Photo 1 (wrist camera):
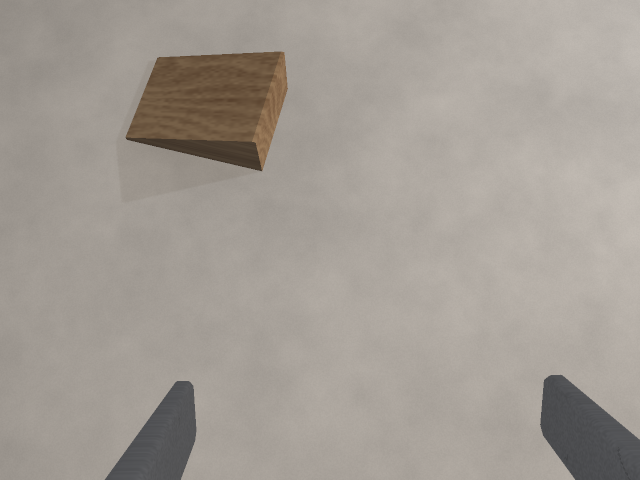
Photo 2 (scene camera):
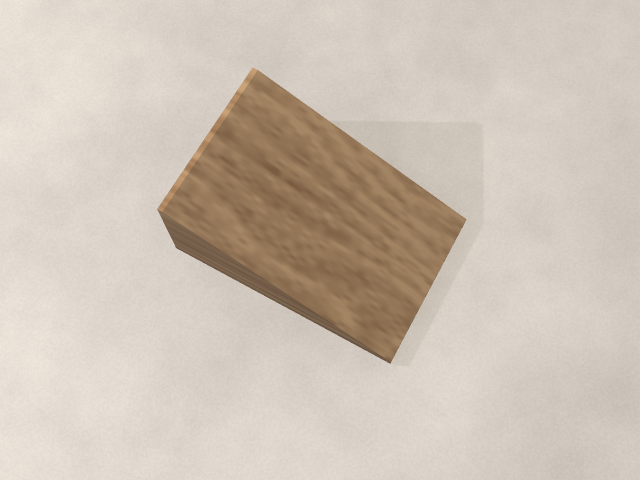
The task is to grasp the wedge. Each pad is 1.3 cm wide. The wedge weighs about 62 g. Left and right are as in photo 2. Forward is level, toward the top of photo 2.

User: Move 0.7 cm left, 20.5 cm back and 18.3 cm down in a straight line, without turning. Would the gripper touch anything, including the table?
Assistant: Yes.
